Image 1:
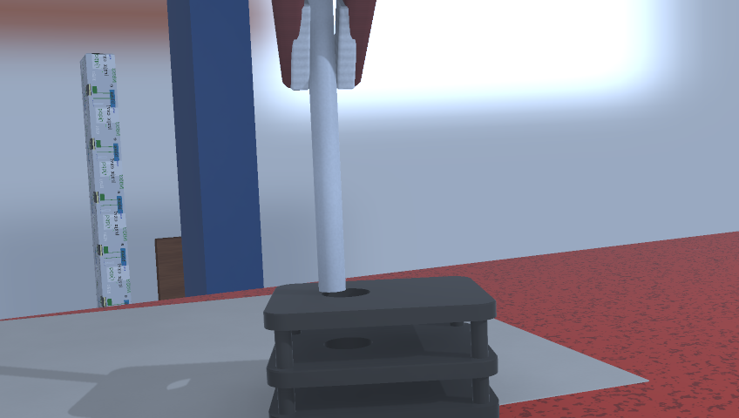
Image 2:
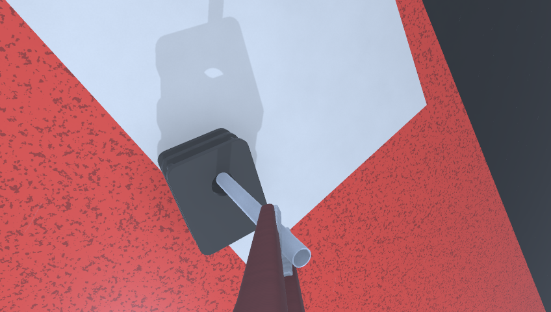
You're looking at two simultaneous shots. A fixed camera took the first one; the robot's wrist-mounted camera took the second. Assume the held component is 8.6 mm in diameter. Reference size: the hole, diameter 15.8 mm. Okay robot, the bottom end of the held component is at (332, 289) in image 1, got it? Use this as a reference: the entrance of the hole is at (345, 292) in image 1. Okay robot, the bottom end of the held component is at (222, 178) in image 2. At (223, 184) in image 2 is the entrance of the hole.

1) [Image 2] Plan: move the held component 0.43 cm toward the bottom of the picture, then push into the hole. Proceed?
Yes. It's already straight, so go ahead.
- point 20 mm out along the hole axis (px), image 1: (343, 230)
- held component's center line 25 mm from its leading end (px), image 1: (328, 212)
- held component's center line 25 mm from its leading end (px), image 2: (237, 193)
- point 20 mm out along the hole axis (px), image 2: (235, 196)
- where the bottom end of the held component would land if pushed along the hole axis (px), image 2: (222, 178)
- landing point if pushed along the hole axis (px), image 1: (332, 293)
